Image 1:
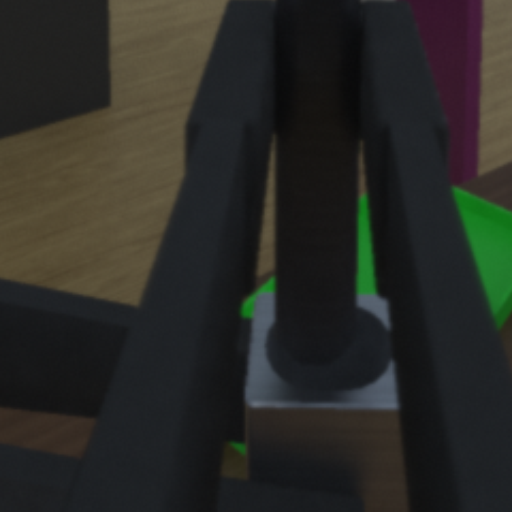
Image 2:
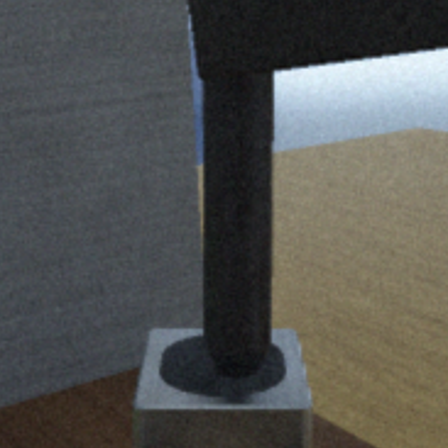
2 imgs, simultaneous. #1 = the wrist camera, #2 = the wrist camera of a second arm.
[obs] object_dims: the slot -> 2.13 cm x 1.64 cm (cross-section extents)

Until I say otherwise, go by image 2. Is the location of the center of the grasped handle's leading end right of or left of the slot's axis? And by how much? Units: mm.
right, 1.9 mm
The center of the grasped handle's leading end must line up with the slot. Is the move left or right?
left
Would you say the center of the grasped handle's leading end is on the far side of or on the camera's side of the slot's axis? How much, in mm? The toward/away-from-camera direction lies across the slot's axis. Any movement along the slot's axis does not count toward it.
camera's side, 2.2 mm
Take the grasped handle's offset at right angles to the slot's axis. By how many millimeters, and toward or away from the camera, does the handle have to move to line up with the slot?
2.2 mm away from the camera.
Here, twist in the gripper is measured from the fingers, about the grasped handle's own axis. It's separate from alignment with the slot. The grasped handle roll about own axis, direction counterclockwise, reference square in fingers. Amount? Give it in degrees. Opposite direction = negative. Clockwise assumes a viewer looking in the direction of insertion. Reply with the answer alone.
0
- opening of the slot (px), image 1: (328, 344)
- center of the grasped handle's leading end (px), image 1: (315, 351)
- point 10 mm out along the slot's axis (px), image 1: (329, 291)
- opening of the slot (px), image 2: (222, 362)
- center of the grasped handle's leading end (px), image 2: (237, 365)
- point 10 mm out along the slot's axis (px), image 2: (222, 289)
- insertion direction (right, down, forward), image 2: [0.00, 0.99, 0.16]
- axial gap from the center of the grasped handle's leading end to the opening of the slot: 0.5 mm
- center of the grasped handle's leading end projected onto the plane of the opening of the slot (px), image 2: (237, 369)
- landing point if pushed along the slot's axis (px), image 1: (315, 354)
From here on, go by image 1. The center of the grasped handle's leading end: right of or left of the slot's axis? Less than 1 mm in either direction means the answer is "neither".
left
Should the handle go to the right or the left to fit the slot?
It should go to the right.
